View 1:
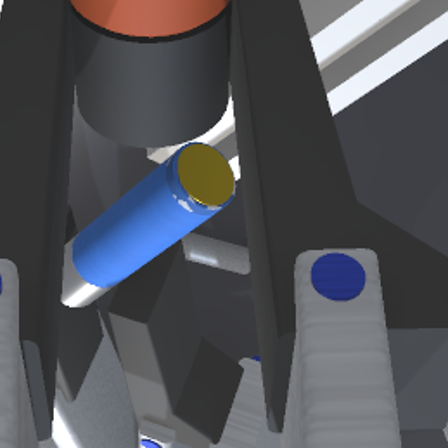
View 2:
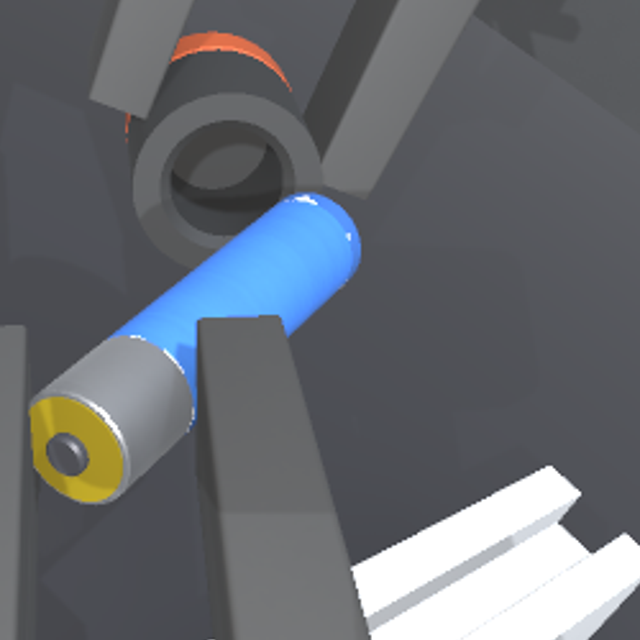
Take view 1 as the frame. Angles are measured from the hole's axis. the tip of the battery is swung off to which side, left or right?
right
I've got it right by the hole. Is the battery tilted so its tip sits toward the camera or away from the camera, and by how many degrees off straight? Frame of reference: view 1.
Tip toward the camera, 16°
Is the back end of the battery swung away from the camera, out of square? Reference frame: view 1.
Yes
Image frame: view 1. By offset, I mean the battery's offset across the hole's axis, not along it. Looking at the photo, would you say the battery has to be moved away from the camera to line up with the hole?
Yes
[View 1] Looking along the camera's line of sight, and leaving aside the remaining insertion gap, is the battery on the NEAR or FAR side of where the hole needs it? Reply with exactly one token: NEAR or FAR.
NEAR
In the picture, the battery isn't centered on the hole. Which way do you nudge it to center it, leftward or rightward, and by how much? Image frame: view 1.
Leftward, 7.4 mm
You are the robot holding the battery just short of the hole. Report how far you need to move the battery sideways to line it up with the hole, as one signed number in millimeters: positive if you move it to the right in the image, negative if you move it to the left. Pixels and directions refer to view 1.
-7.4 mm
